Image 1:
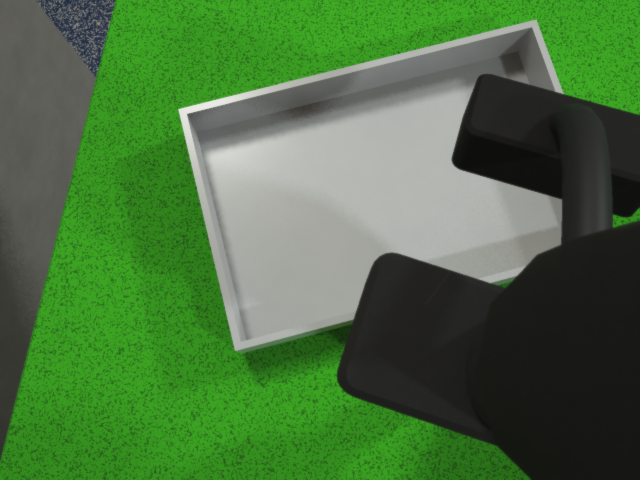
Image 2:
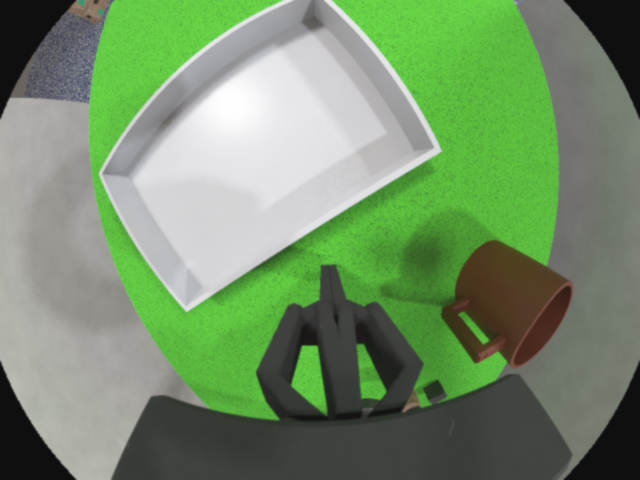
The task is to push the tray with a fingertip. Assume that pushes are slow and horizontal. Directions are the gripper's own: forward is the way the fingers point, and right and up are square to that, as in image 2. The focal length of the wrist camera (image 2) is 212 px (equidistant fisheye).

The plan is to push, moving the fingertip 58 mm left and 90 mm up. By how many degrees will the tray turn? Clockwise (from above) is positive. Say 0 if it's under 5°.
0

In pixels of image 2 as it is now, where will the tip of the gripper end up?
(242, 155)

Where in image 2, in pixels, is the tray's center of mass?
(237, 147)

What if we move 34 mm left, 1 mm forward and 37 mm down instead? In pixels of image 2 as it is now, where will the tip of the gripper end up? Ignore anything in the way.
(285, 314)

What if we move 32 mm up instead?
(329, 236)
